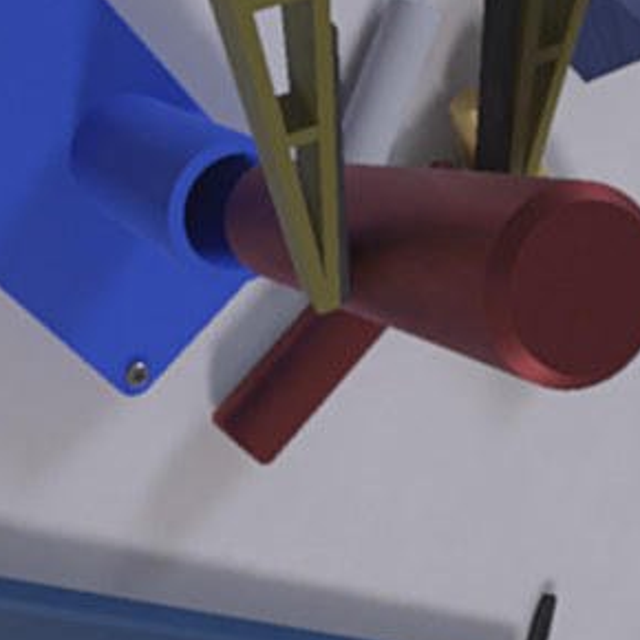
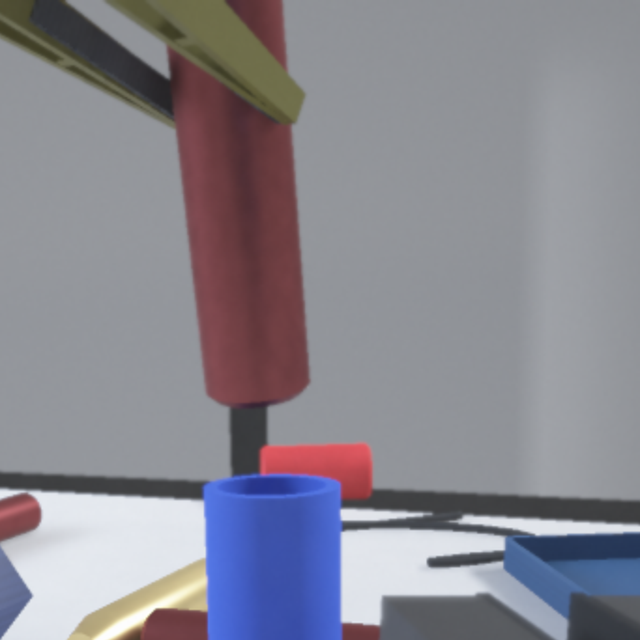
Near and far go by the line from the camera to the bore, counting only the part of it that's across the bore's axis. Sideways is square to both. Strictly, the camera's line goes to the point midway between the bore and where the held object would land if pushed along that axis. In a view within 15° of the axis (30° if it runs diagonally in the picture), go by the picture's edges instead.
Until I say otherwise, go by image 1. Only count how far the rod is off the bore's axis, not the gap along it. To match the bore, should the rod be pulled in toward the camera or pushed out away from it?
Pushed out

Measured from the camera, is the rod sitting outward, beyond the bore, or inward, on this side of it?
Inward

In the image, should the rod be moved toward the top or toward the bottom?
Bottom

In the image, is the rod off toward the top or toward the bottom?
Top

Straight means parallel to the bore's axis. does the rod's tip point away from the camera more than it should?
yes

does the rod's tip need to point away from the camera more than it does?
no

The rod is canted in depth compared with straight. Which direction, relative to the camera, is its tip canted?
Away from the camera

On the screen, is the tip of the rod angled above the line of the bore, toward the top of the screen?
No

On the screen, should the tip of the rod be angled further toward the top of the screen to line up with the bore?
Yes

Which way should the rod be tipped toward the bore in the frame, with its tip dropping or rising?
rising
